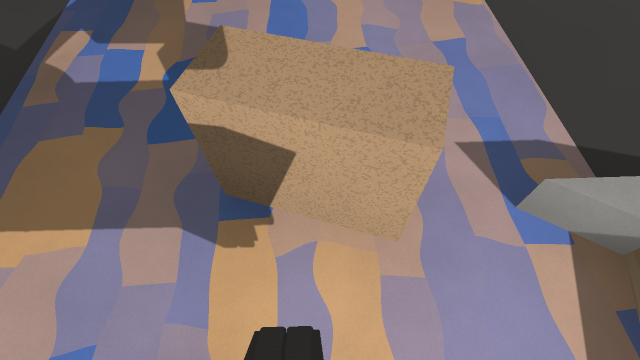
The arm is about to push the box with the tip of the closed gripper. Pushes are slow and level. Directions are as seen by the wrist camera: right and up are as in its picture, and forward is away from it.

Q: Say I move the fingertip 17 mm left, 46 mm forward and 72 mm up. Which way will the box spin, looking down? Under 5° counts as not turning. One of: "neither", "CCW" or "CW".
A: CW

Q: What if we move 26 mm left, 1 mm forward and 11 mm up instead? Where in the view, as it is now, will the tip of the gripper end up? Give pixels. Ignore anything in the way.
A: (188, 301)

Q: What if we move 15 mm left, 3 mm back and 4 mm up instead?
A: (227, 335)
